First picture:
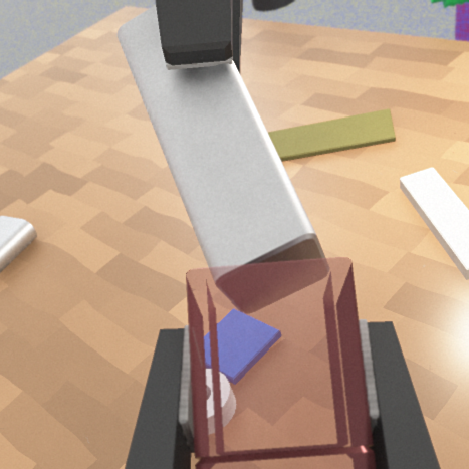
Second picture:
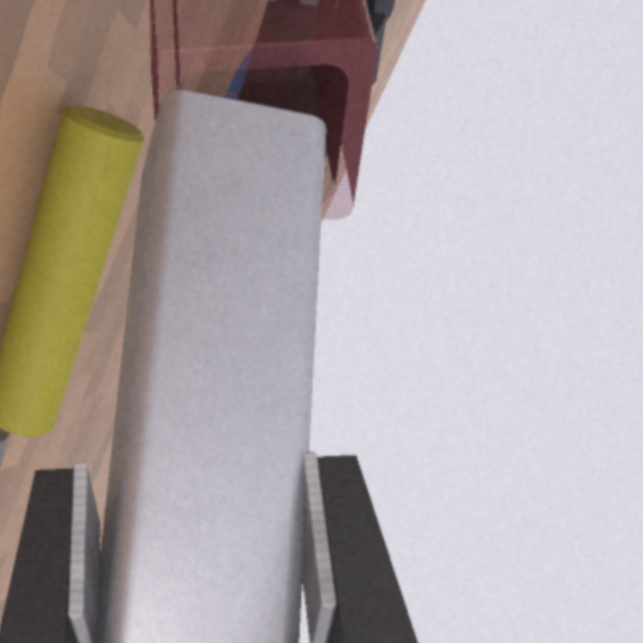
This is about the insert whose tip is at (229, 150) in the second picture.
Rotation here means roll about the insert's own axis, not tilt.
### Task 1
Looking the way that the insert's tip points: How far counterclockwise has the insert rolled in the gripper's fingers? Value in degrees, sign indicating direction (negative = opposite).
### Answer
-12.6
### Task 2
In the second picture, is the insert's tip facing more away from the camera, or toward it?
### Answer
away
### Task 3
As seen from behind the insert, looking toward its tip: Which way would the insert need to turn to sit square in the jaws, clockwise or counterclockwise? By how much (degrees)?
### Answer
counterclockwise, 12.6°
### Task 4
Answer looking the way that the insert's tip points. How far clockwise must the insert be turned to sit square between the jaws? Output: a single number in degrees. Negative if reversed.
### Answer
-12.6
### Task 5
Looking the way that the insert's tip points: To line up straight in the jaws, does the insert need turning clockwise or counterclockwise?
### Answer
counterclockwise
